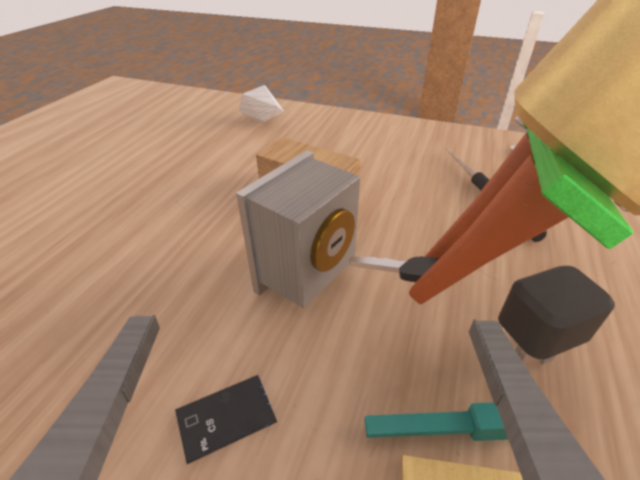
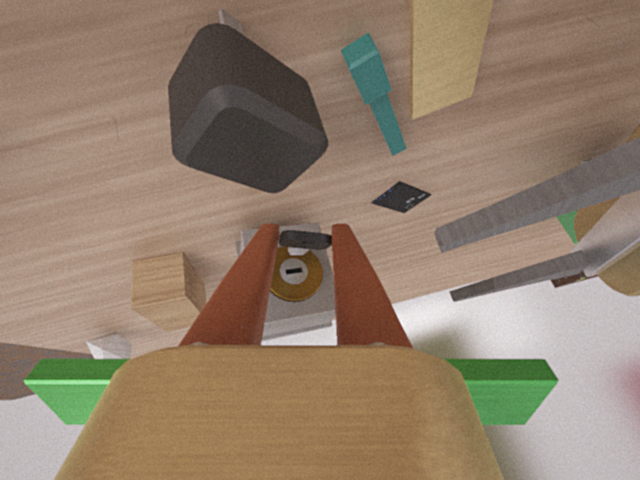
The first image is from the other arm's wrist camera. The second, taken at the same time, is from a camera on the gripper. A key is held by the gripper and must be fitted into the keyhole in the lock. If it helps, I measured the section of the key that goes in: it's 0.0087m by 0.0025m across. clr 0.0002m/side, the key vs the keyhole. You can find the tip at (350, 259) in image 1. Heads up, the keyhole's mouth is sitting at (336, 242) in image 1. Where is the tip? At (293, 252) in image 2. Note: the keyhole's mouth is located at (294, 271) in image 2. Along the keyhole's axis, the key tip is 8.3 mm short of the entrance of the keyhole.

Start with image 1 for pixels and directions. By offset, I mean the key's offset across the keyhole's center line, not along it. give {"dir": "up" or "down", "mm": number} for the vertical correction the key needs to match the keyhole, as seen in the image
{"dir": "up", "mm": 4.6}
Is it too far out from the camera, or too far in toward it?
Too far out from the camera, 5.0 mm.
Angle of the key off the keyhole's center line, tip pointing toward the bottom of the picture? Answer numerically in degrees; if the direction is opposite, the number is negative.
17
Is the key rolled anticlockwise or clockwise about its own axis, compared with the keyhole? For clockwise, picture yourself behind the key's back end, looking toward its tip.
Clockwise
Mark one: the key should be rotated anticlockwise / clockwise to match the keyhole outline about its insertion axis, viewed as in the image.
anticlockwise
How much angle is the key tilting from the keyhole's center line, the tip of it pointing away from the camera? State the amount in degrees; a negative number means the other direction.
10
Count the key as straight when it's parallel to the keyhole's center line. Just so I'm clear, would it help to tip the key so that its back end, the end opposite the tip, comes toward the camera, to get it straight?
No
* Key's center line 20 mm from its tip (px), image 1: (388, 264)
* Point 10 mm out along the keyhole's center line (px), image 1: (354, 250)
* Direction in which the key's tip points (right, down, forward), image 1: [-0.81, -0.09, 0.58]
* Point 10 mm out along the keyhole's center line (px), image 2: (297, 263)
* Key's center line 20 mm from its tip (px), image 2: (299, 247)
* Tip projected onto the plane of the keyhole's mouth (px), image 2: (291, 259)
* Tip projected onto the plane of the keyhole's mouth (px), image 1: (336, 252)
